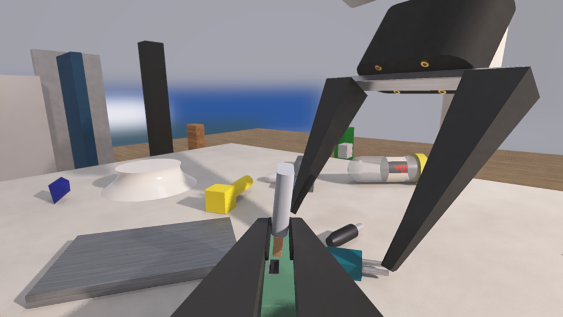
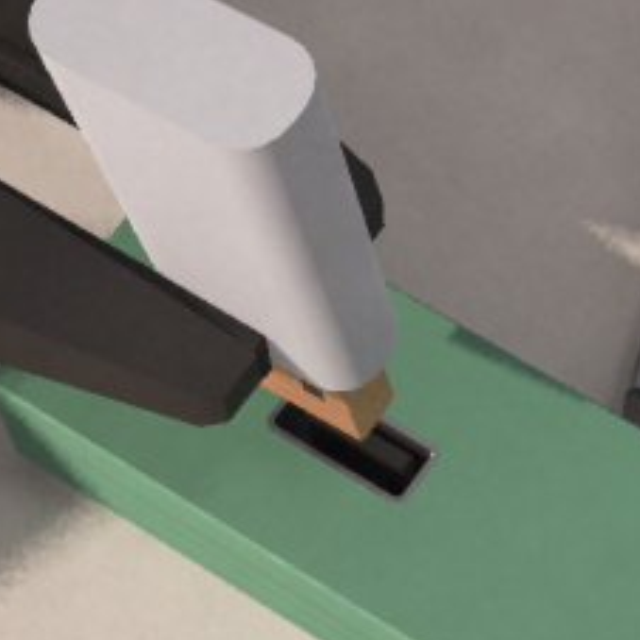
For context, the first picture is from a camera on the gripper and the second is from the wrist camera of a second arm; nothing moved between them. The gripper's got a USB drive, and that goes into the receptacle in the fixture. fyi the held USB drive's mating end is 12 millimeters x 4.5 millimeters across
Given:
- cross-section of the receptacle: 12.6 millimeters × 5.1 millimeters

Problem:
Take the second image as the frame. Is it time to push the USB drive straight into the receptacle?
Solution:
No. Swing the USB drive's back end 7 degrees right, pivoting on its tip. Move the USB drive 2.3 mm right. Then push it straight in.
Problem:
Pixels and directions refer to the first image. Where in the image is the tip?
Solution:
(277, 249)
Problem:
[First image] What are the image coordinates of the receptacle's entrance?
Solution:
(273, 266)
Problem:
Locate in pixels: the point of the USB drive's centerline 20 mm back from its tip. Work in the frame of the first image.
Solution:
(280, 213)
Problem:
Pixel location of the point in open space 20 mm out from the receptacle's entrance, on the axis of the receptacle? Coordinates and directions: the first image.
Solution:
(273, 230)
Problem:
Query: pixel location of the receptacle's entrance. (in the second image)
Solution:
(352, 437)
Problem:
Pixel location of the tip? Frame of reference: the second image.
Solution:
(315, 384)
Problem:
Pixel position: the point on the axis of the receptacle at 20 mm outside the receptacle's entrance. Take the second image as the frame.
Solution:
(337, 309)
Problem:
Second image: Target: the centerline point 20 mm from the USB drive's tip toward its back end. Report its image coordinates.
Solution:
(258, 253)
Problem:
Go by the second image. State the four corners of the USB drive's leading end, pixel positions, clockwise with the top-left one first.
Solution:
(268, 326), (396, 396), (363, 443), (235, 371)
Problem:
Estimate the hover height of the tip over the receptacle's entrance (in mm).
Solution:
10.3
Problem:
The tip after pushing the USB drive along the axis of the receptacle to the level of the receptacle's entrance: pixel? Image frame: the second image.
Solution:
(324, 445)
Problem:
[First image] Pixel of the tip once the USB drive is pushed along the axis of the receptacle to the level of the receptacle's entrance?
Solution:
(277, 268)
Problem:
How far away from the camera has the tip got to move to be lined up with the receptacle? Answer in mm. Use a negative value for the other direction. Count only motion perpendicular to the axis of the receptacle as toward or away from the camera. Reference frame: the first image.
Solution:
1.5
